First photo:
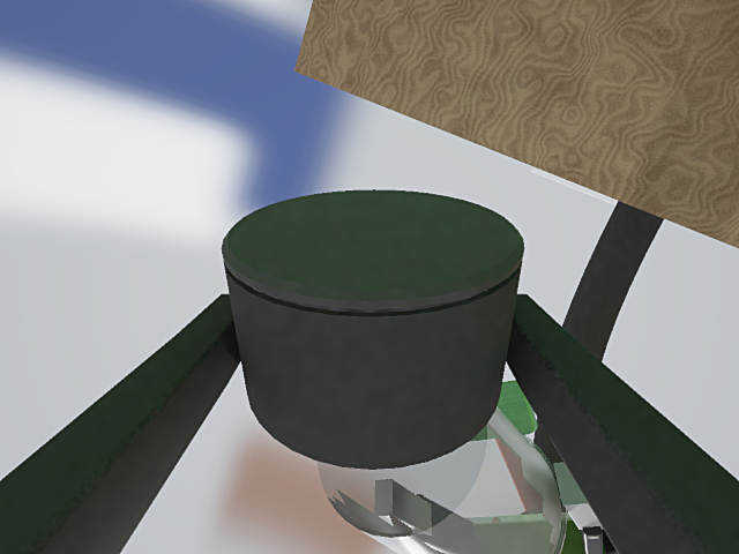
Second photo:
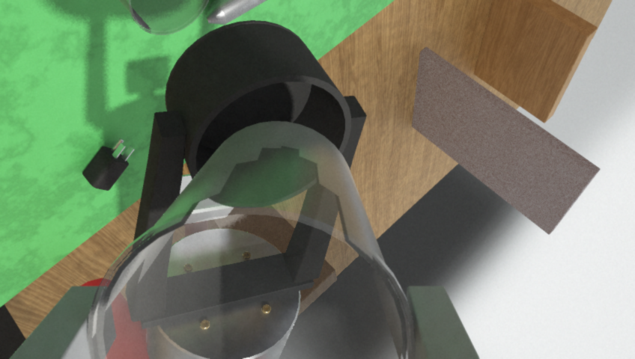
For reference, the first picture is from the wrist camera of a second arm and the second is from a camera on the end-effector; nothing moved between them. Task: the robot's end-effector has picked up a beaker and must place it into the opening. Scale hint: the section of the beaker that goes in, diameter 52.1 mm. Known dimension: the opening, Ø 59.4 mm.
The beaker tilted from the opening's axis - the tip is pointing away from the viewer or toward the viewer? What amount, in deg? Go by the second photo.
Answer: 32 degrees away
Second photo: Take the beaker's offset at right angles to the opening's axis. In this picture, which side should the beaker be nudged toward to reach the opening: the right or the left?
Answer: It should be nudged toward the right.
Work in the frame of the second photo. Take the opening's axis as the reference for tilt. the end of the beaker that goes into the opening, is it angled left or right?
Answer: right
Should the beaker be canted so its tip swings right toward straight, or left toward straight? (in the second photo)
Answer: Left
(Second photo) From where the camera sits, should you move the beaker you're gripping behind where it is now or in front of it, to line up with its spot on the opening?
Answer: Behind
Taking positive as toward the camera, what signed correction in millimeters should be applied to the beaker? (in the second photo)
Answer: -1.9 mm
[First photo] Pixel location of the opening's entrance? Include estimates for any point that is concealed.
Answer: x=373, y=365
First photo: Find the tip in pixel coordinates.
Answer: x=395, y=430
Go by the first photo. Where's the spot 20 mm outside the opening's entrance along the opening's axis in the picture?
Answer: x=373, y=421
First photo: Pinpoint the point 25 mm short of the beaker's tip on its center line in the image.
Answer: x=427, y=457
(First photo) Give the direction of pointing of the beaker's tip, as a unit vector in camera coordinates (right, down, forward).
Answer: [-0.45, -0.59, -0.67]
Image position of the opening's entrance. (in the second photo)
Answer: x=274, y=147
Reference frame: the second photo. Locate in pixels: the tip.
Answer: x=278, y=193
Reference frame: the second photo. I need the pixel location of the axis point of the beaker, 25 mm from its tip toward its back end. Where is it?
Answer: x=273, y=225
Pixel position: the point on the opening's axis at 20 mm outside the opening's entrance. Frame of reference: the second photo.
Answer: x=293, y=184
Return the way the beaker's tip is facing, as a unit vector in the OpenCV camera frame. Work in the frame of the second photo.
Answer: [0.00, -0.37, 0.93]
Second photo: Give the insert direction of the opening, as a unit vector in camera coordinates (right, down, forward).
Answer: [-0.39, -0.68, 0.62]
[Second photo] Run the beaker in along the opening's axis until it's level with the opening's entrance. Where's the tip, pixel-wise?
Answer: x=258, y=152
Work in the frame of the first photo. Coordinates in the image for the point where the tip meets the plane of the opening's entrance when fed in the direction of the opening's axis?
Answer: x=397, y=368
